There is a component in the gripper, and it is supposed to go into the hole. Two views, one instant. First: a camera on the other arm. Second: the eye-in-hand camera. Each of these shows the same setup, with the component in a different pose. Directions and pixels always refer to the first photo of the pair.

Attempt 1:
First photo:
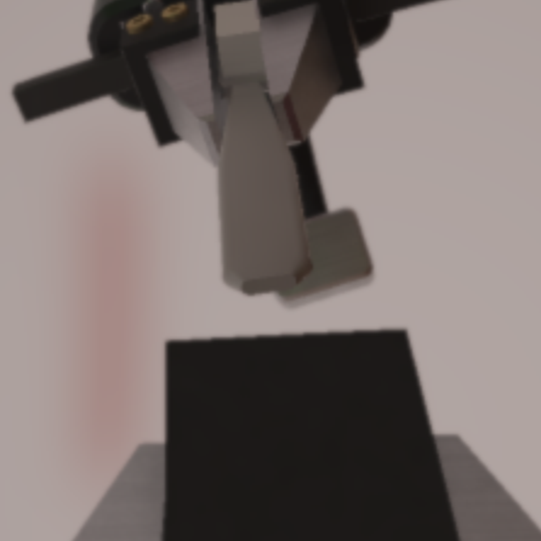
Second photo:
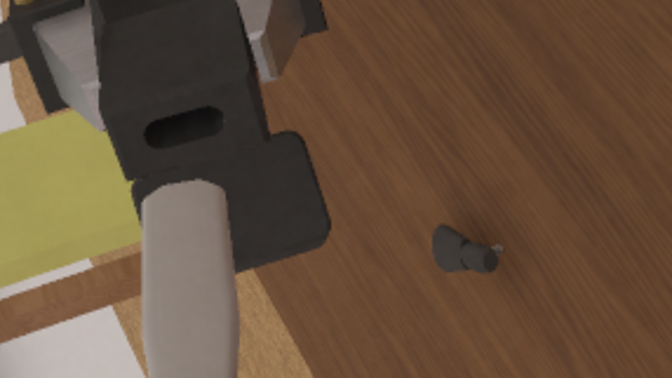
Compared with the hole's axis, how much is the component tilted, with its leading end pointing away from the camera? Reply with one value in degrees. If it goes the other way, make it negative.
-2.8
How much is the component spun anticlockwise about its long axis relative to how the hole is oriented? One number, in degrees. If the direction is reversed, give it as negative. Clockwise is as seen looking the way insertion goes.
-6.7
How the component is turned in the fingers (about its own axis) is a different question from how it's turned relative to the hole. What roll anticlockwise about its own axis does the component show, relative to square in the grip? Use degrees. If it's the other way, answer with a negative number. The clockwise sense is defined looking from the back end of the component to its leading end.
8.9
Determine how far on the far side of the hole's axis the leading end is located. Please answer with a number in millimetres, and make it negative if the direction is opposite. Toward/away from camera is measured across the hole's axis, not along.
5
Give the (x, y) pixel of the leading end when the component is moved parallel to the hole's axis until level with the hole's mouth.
(282, 413)
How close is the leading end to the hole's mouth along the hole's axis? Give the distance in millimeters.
30 mm

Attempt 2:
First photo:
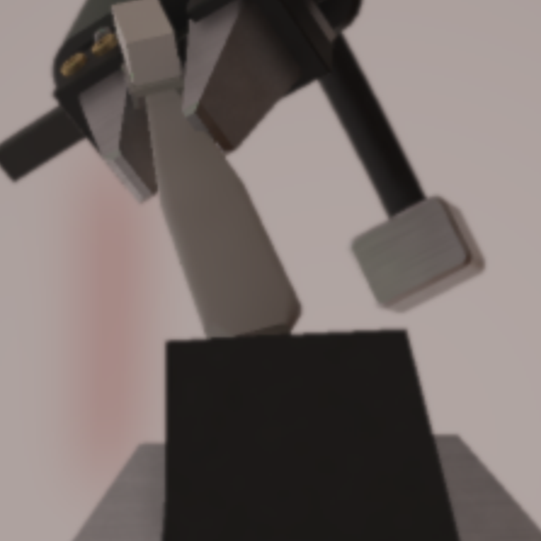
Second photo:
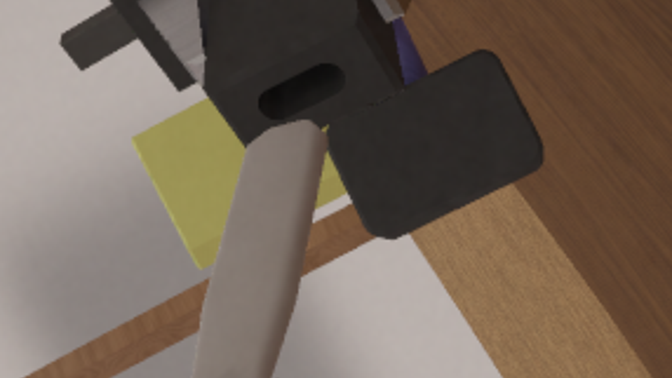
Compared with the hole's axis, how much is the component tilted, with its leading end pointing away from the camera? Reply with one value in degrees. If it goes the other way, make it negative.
0.7
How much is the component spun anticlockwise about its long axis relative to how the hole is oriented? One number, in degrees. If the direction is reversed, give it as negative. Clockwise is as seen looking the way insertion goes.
-6.4
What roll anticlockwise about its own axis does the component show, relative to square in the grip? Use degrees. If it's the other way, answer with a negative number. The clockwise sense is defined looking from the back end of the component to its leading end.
26.9
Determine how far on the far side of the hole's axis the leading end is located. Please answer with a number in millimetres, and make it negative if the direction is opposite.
0
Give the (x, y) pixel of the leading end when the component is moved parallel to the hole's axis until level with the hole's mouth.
(265, 384)
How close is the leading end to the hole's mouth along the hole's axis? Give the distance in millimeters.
10 mm

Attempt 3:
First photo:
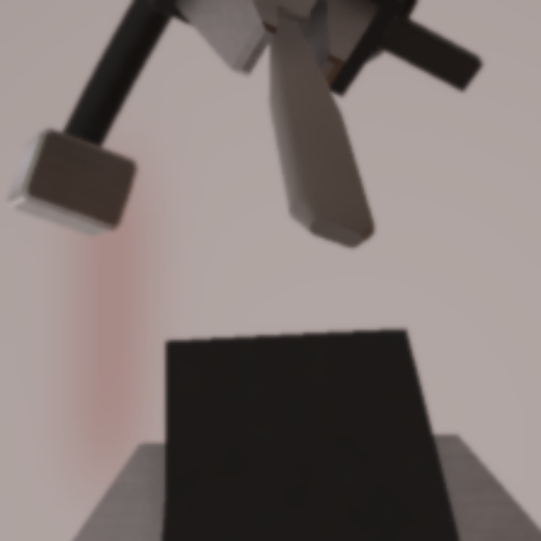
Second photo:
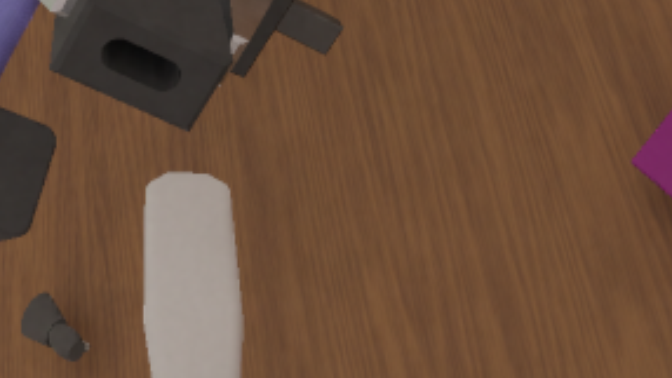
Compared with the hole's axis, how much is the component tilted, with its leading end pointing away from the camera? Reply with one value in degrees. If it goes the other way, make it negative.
1.7
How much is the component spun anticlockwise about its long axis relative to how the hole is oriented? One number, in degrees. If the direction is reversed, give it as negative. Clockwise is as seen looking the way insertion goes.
26.0
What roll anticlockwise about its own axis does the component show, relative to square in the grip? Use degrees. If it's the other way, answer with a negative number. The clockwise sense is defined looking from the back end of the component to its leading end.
-3.9
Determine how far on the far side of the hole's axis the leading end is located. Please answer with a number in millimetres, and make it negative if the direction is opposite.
-2
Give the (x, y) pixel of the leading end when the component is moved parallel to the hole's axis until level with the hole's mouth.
(360, 357)
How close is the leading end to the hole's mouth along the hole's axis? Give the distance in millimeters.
29 mm
